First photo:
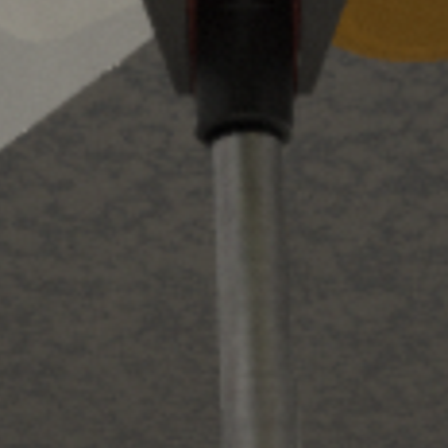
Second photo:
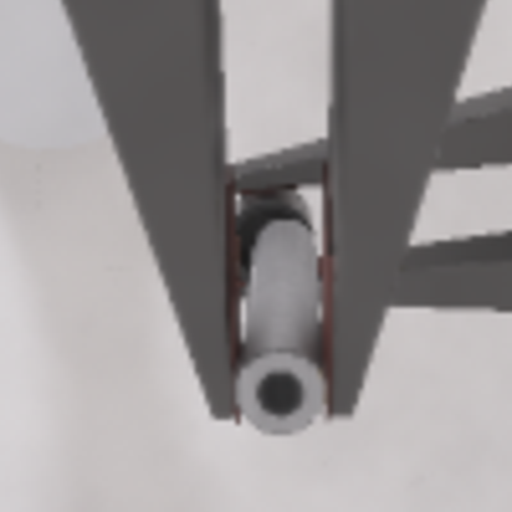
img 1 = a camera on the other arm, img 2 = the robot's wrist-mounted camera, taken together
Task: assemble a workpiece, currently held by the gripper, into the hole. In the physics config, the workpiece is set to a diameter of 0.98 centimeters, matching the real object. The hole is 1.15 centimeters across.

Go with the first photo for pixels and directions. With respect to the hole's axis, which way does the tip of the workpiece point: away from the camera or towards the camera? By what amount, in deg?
towards, 1°
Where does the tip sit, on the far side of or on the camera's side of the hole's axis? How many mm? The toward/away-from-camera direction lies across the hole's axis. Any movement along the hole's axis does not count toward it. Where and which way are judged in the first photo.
camera's side, 2.4 mm
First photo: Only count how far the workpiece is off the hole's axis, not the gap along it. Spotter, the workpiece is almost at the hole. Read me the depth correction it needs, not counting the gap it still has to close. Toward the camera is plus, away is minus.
-2.4 mm
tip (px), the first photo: (247, 147)
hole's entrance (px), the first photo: (243, 136)
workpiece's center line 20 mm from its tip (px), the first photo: (253, 286)
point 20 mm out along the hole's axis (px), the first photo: (243, 271)
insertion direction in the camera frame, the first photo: [0.02, -0.89, 0.45]
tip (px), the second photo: (285, 249)
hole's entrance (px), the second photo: (270, 245)
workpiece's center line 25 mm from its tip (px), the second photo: (284, 286)
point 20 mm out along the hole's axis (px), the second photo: (269, 266)
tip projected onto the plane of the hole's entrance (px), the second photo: (285, 247)
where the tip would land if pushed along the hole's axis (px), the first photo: (247, 129)
